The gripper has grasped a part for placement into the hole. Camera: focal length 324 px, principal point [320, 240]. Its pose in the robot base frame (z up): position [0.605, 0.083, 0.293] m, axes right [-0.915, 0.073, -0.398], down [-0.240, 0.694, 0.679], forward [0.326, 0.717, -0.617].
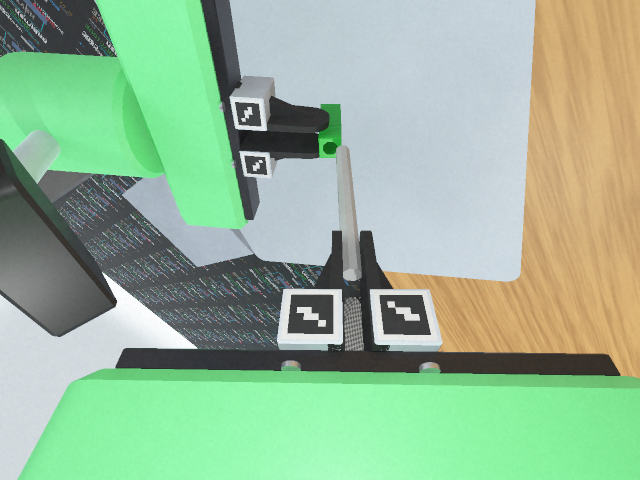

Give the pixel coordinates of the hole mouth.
[330, 148]

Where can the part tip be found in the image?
[342, 151]

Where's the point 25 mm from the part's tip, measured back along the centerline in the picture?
[344, 179]

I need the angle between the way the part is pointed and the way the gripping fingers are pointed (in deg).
1°

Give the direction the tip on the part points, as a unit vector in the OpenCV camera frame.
[0.01, -0.73, 0.69]

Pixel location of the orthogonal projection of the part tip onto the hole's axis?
[330, 148]

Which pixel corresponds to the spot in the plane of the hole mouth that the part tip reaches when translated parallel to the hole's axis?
[342, 151]

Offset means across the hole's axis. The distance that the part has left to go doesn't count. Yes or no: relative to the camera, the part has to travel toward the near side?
Yes

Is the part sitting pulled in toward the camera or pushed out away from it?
Pushed out away from the camera, 1.8 mm.

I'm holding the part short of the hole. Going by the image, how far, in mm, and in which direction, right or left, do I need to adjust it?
6.4 mm, left

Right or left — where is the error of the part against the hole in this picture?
Right

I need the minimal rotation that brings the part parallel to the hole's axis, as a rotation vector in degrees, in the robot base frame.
[0, 1, 0]

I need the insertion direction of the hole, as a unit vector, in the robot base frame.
[0.37, -0.01, -0.93]

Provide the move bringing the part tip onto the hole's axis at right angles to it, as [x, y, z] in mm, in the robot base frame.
[5.9, -2.0, 2.4]

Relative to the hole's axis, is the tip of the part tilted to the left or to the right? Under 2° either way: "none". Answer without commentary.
none

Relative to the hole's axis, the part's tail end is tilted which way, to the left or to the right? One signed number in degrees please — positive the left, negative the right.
-1

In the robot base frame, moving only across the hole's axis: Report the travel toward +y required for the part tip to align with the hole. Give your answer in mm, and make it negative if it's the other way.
-2.0

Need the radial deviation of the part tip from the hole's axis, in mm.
6.7 mm
